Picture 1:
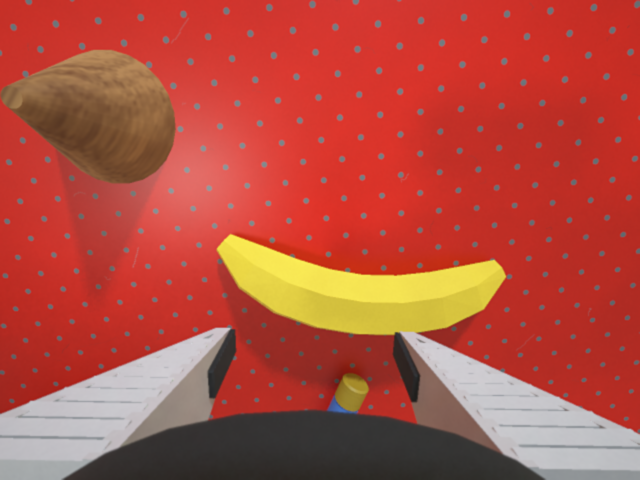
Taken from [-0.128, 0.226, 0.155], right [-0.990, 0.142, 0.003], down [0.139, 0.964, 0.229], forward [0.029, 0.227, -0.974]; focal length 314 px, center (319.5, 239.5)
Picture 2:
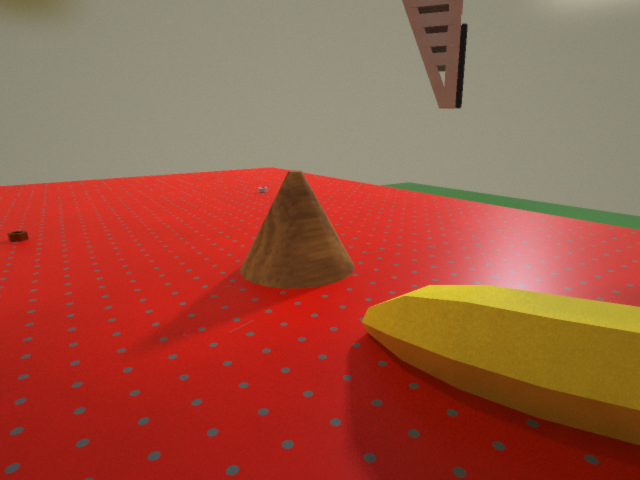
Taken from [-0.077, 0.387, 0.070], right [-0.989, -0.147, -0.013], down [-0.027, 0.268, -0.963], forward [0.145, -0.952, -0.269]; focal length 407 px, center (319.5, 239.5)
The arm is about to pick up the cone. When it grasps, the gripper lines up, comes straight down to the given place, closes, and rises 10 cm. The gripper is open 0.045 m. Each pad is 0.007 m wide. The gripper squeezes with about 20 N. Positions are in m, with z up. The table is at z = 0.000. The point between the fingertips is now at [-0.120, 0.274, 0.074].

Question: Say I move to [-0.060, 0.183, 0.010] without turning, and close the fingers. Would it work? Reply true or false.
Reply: false

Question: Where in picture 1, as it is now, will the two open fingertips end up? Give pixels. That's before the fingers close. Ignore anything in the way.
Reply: [93, 85] and [199, 88]

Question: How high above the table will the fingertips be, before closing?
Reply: 0.010 m

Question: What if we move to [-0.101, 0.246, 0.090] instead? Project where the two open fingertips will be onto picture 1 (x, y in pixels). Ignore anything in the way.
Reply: [107, 274] and [313, 278]

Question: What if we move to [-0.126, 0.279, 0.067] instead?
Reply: [264, 338] and [408, 341]
